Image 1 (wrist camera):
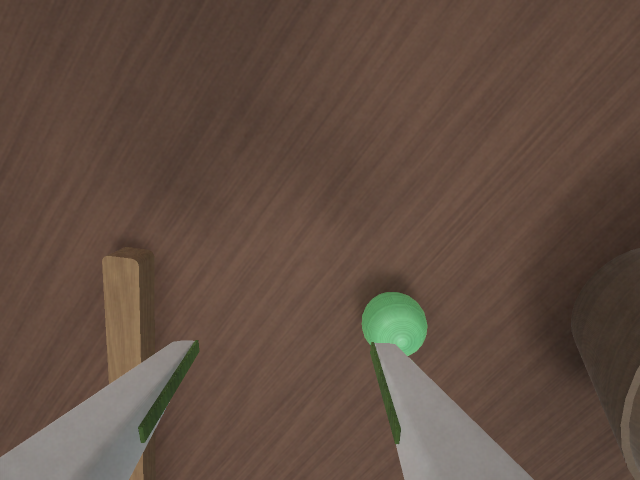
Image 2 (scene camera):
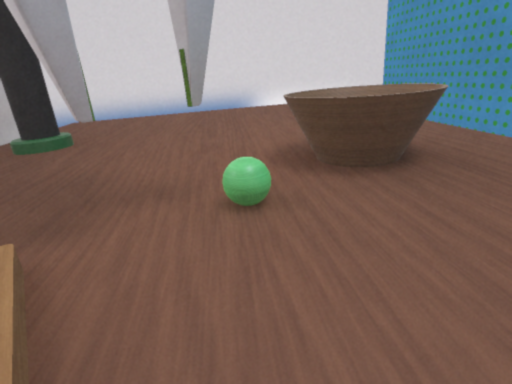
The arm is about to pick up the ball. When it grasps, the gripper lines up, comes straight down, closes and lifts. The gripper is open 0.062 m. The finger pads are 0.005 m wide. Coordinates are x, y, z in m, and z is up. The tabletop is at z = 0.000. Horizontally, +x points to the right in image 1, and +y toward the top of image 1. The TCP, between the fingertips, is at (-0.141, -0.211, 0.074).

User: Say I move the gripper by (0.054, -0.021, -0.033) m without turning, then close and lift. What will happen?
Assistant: The fingers miss it, and close on air.

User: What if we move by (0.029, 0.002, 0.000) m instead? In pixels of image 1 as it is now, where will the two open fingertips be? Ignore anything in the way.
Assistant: (279, 340) and (449, 342)

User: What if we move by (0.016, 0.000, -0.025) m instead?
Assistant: (256, 310) and (395, 312)

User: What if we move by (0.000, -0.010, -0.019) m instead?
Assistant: (219, 338) and (362, 340)

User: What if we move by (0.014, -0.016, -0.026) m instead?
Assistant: (255, 340) and (389, 342)
